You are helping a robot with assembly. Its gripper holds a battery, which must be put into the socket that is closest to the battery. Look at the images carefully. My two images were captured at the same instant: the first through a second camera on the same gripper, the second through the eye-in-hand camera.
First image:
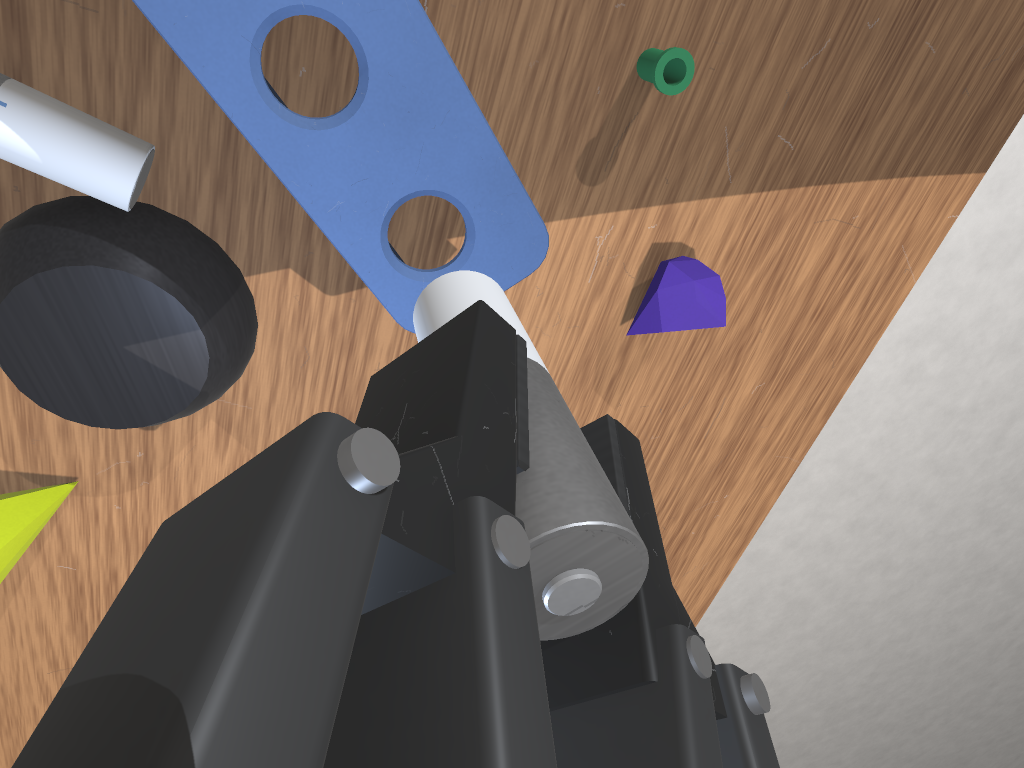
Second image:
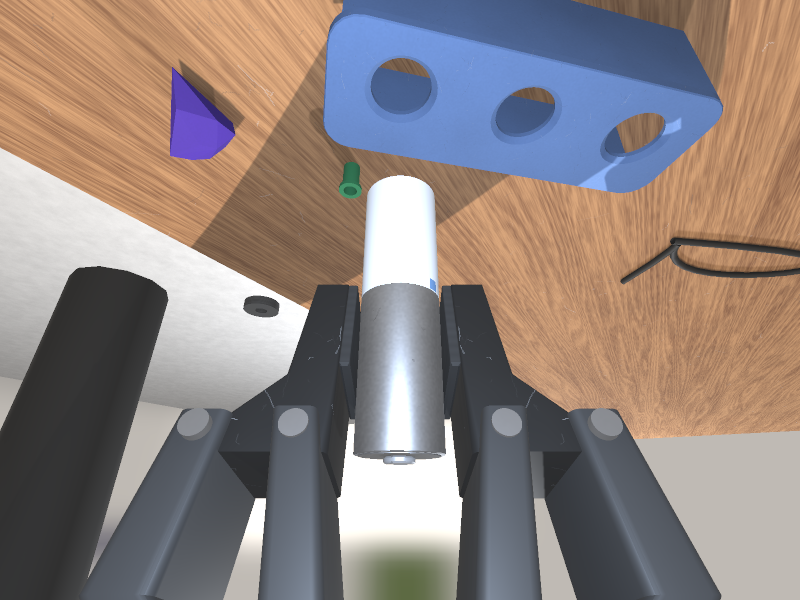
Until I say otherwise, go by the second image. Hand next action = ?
It's lined up and straight, so push it straight in.
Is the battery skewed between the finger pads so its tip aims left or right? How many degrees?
0°
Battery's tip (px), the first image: [461, 315]
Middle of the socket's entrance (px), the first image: [428, 237]
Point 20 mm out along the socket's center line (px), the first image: [441, 269]
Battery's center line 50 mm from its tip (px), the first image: [532, 492]
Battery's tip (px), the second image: [400, 199]
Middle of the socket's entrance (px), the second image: [401, 92]
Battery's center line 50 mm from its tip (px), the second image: [399, 381]
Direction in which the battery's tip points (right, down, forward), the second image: [0.00, -0.90, 0.44]
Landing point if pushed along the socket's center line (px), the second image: [401, 93]
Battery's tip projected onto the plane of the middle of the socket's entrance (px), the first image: [430, 236]
